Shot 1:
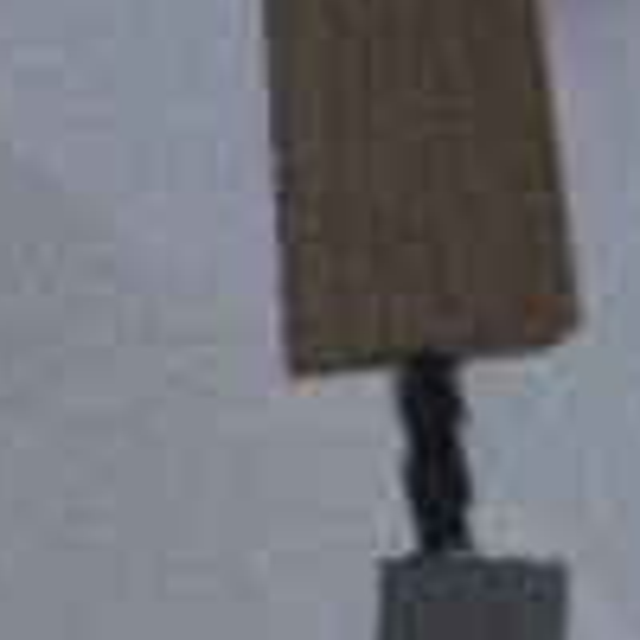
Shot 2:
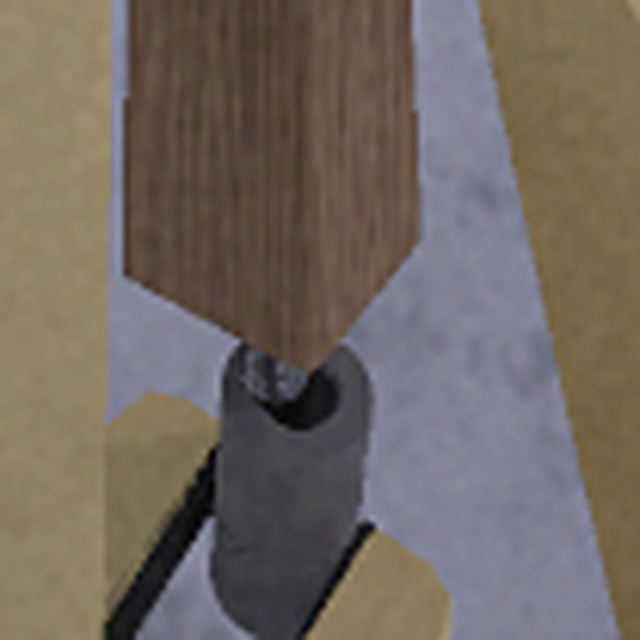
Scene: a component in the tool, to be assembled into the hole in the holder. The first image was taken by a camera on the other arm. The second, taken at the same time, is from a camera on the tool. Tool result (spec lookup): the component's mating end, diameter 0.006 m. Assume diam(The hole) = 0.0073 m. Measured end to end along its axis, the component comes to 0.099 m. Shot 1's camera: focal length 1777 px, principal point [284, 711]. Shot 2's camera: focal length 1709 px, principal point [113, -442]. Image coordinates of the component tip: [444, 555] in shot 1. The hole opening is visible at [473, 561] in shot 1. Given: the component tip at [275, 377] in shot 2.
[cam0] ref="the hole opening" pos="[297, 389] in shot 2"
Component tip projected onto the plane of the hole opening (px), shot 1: [444, 562]
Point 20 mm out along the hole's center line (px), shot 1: [479, 280]
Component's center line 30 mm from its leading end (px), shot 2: [271, 108]
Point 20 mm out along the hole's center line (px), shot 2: [311, 234]
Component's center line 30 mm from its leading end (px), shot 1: [404, 133]
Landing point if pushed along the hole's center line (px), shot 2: [274, 381]
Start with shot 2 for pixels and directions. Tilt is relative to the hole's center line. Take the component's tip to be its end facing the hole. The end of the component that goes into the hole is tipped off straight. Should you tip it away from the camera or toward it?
away
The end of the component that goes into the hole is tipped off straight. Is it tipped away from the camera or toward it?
toward
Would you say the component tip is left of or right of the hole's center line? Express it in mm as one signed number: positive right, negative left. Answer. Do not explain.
-2.1
